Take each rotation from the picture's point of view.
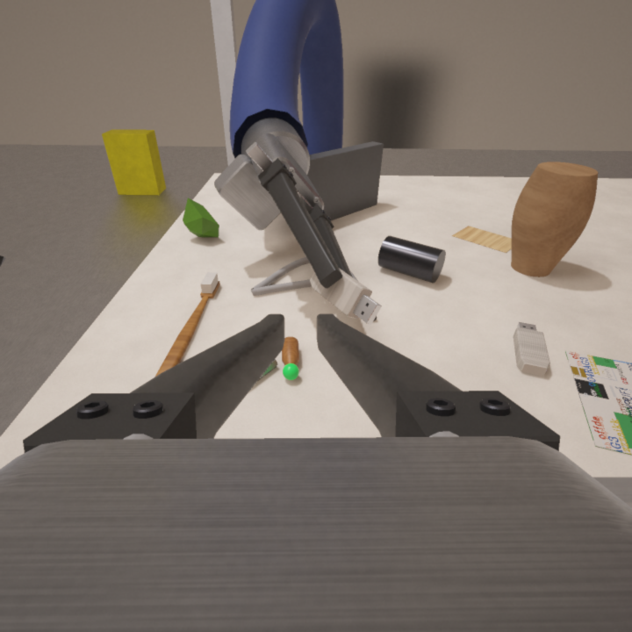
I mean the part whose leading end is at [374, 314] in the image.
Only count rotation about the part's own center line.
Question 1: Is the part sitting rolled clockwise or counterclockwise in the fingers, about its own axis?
counterclockwise
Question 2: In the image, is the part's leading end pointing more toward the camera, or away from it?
toward
